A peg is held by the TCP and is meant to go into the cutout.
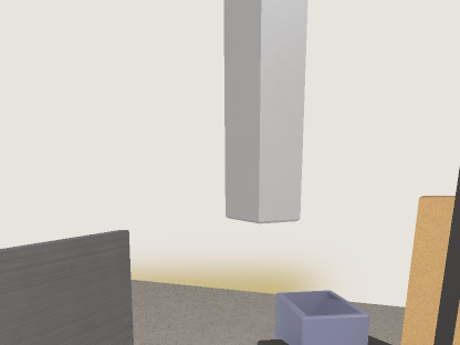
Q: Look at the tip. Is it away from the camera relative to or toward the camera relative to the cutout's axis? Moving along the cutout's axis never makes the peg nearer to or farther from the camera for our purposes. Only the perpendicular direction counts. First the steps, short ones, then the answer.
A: Tip at (259, 219), cutout at (318, 302)
Gap along the axis ≈ 21.4 mm
Pushed straight in, it lands at (258, 308)
Its miss has a component of 6.5 px toward the camera
Scale that way ≈ 0.97 px/mm
Offset = 6.5 / 0.97 = 6.7 mm
Final answer: Toward
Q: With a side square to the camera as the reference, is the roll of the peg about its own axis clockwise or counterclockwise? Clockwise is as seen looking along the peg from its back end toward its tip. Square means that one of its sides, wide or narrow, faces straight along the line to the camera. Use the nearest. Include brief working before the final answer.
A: Across its tip, its midline runs from (242, 220) to (276, 218)
Square to the camera, that would run from (241, 220) to (278, 219)
So it's rolled about 24° counterclockwise
Final answer: Counterclockwise
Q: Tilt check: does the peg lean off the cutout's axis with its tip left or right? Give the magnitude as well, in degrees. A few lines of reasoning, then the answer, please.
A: Tip at (259, 219)
30 mm back along its center line: (261, 78)
If it were straight, that would be at (261, 78)
The difference has a component of 0.0 px right
At about 4.7 px/mm, that's 0.0 / 4.7 = 0.0 mm
Its back end leans asin(0.0 / 30) = 0° that way
Final answer: 0°
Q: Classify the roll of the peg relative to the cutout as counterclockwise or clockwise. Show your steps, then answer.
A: Across its tip, its midline runs from (242, 220) to (276, 218)
Matched to the cutout, that would run from (241, 220) to (278, 218)
So it's rolled about 12° counterclockwise
Final answer: Counterclockwise
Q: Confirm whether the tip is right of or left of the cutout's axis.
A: Left
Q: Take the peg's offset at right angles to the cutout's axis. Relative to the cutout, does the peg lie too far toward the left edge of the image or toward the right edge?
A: It lies too far toward the left edge.
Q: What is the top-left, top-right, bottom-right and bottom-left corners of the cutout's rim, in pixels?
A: (282, 293), (327, 291), (361, 313), (307, 315)
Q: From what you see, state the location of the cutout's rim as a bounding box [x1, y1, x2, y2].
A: [282, 291, 361, 315]
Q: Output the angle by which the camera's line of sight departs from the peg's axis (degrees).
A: 85°
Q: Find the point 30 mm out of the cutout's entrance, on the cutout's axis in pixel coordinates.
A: (324, 178)
